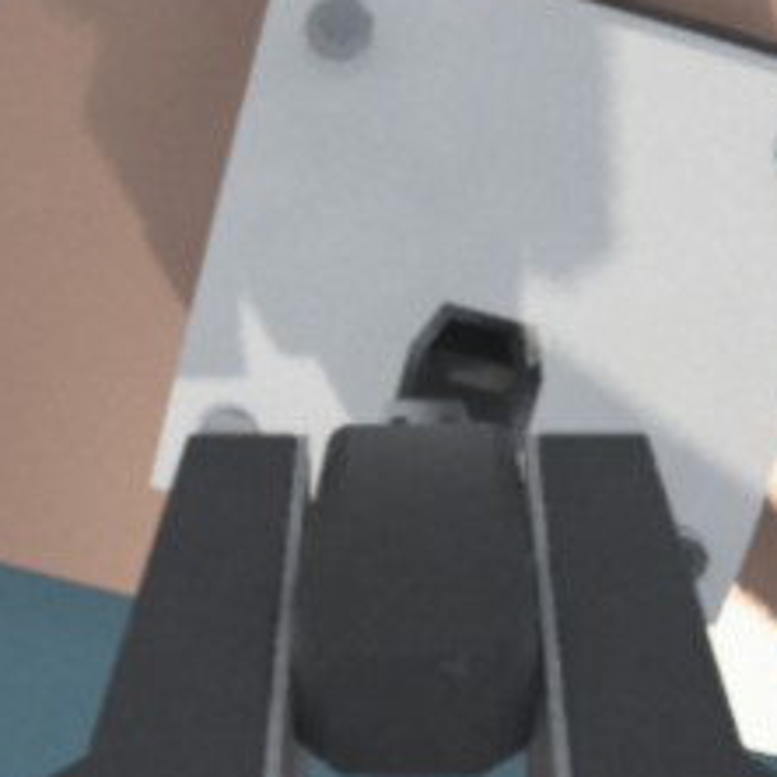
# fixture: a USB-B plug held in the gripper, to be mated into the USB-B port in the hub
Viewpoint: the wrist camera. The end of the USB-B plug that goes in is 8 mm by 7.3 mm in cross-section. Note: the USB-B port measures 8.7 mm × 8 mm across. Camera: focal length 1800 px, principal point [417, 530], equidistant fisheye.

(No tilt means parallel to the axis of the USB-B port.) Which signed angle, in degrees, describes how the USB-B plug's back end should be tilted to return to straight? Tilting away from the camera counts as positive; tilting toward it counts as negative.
+2°
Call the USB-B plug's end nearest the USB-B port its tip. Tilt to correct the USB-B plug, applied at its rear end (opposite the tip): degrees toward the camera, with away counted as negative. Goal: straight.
-2°
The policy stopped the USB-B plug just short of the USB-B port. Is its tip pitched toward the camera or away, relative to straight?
Its tip is pitched away from the camera.
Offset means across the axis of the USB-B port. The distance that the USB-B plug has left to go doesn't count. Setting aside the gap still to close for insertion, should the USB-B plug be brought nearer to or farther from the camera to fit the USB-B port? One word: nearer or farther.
nearer
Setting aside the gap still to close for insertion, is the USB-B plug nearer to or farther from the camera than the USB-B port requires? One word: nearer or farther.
farther
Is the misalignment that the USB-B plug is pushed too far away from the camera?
Yes
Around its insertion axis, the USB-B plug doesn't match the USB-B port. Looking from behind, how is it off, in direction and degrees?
Counter-clockwise by 15°
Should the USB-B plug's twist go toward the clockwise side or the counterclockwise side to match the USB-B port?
clockwise
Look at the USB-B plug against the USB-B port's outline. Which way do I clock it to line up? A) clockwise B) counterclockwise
A
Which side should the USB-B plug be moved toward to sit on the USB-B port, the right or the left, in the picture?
right
